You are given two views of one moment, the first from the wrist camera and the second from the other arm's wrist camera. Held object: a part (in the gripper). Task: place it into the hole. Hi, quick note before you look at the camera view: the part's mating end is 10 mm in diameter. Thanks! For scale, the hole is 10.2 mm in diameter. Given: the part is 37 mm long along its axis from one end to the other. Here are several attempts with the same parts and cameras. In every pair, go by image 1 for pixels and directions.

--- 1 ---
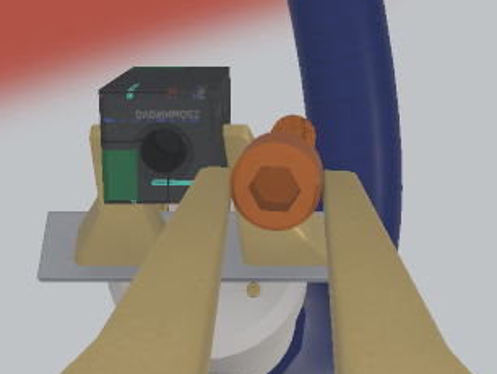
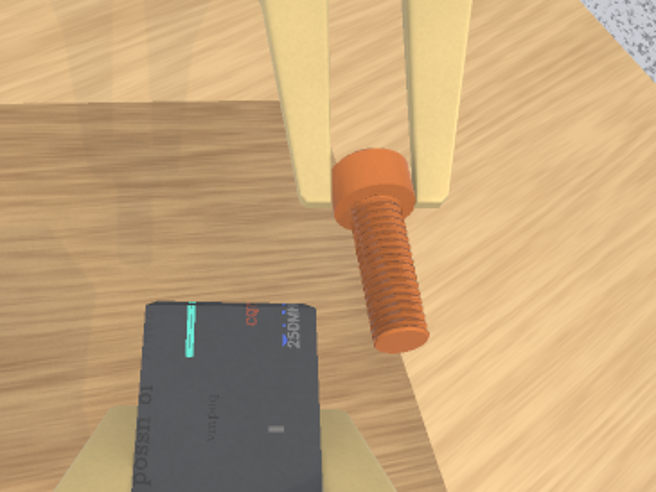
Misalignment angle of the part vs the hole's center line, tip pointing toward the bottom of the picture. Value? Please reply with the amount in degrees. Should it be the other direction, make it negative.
0

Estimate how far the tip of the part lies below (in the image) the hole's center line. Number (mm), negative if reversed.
-4

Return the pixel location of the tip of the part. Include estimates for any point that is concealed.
(293, 136)

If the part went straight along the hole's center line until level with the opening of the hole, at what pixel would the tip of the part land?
(293, 135)

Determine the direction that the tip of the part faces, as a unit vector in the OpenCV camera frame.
[0.10, -0.18, 0.98]

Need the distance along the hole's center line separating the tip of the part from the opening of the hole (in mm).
1 mm

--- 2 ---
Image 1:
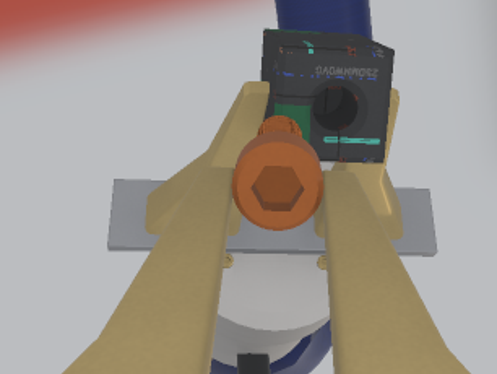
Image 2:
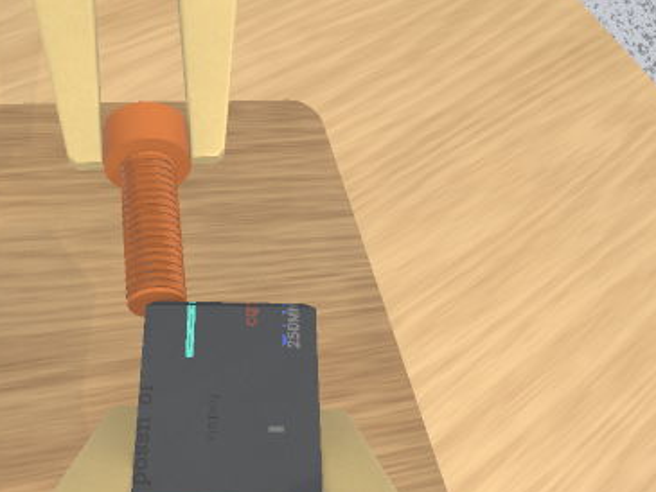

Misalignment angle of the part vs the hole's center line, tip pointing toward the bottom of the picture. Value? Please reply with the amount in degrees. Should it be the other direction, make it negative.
0

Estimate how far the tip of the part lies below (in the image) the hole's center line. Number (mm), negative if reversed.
5

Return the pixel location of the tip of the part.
(279, 136)

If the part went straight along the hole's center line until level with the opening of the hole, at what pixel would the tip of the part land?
(278, 134)

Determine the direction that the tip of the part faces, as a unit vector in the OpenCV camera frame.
[0.00, -0.18, 0.98]

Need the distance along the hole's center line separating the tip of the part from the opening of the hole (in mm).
2 mm

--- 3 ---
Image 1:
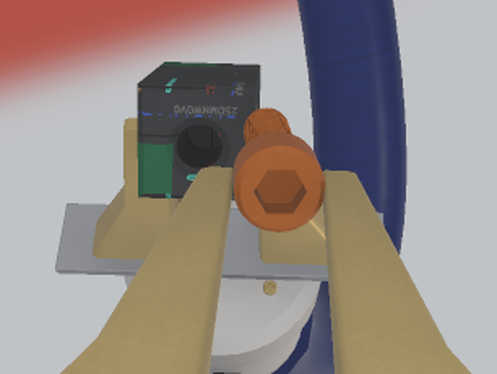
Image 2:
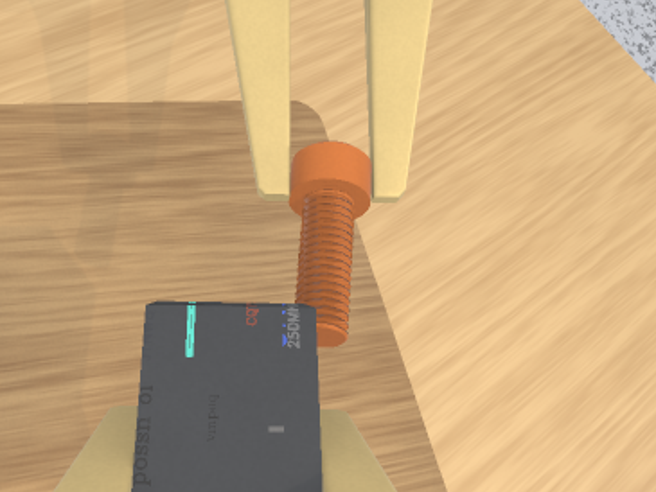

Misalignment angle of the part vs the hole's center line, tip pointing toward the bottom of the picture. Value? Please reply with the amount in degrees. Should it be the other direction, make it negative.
-4

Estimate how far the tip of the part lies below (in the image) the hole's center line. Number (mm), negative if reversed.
-5

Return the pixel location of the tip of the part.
(266, 128)

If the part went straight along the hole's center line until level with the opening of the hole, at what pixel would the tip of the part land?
(266, 126)

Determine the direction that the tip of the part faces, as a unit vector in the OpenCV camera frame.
[-0.09, -0.24, 0.97]

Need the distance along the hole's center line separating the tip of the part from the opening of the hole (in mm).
2 mm

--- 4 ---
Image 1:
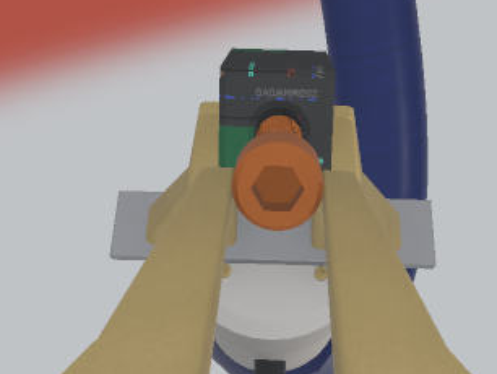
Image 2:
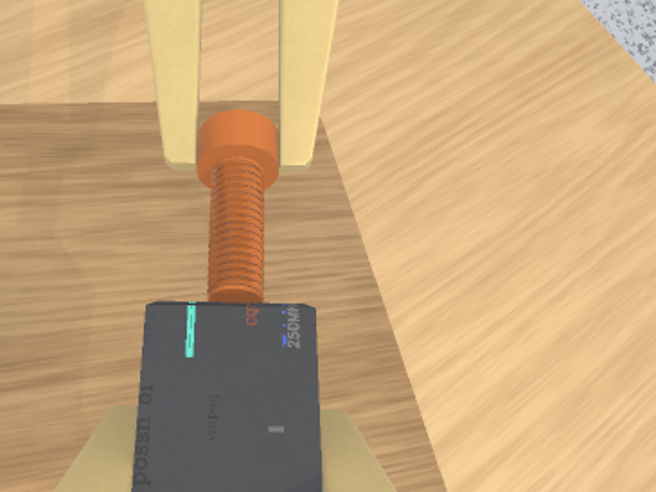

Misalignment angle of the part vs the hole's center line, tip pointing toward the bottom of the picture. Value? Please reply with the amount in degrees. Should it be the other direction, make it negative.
0

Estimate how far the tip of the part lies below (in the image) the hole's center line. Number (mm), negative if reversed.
0

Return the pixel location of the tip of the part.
(278, 136)

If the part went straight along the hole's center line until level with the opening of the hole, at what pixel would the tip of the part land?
(279, 130)

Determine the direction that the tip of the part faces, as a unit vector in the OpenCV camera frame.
[0.00, -0.18, 0.98]

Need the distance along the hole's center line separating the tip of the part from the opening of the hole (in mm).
6 mm

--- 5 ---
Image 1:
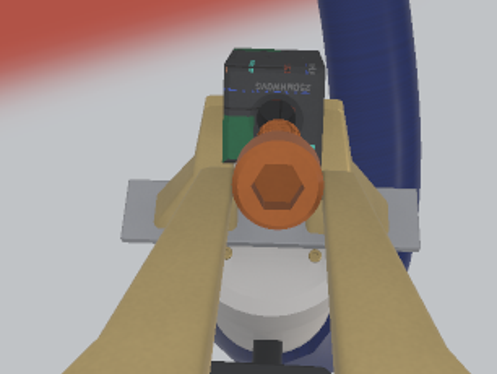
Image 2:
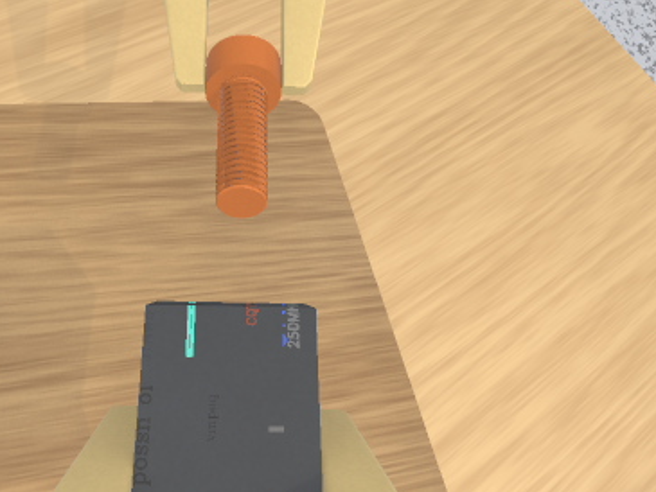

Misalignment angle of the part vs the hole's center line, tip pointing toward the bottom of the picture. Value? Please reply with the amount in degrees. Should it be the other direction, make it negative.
2

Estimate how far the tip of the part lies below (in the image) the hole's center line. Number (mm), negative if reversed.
-1

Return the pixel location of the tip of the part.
(278, 140)

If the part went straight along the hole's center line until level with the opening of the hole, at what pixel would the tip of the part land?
(279, 114)

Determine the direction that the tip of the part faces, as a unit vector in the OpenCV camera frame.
[-0.01, -0.14, 0.99]

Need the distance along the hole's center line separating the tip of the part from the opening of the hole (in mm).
28 mm

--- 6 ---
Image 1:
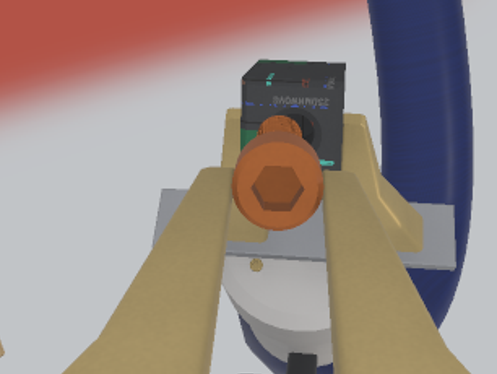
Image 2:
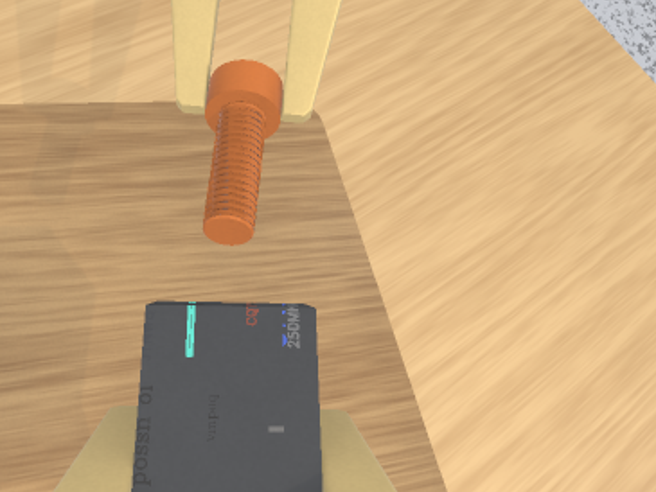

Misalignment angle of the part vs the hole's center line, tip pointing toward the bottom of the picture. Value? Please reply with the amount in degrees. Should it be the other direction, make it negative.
0

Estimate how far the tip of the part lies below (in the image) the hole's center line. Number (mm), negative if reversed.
-5

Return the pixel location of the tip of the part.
(279, 136)

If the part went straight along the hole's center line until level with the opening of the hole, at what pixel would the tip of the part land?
(288, 115)

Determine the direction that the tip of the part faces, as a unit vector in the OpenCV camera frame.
[0.00, -0.18, 0.98]

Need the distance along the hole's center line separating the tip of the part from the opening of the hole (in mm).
24 mm
